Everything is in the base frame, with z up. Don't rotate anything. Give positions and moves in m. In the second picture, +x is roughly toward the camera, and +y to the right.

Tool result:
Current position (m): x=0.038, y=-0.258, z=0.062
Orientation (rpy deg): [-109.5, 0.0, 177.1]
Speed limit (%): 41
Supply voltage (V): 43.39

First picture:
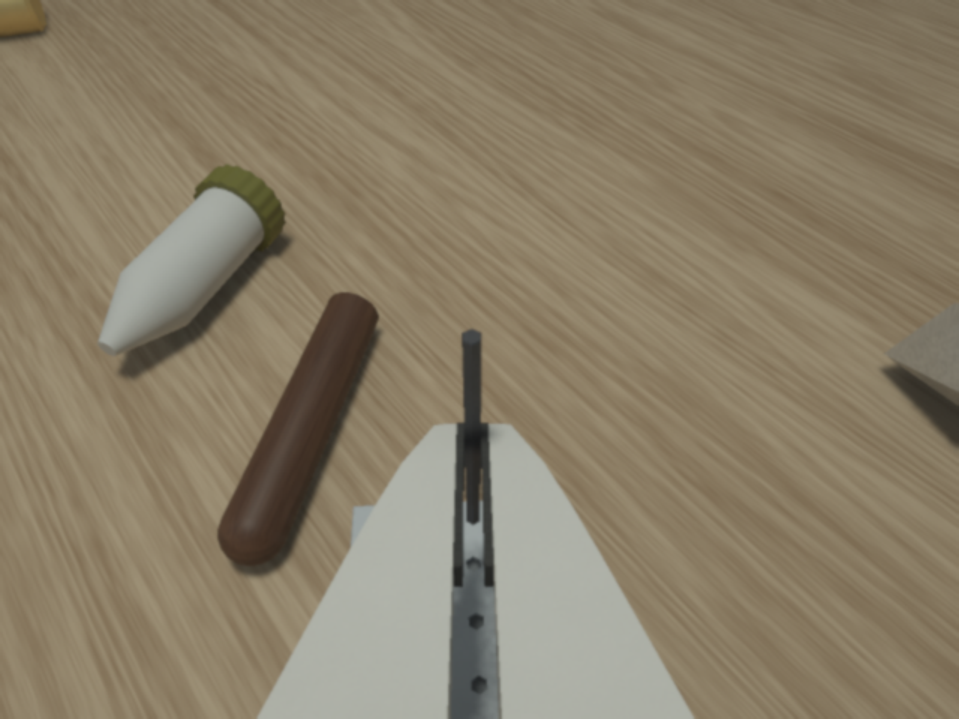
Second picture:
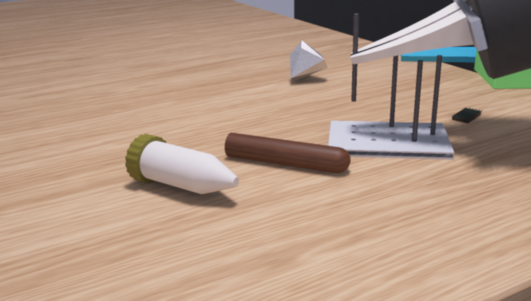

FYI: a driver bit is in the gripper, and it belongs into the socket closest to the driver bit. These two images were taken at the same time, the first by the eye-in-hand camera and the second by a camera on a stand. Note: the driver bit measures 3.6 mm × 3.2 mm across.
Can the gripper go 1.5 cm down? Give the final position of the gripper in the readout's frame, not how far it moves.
x=0.038, y=-0.258, z=0.047
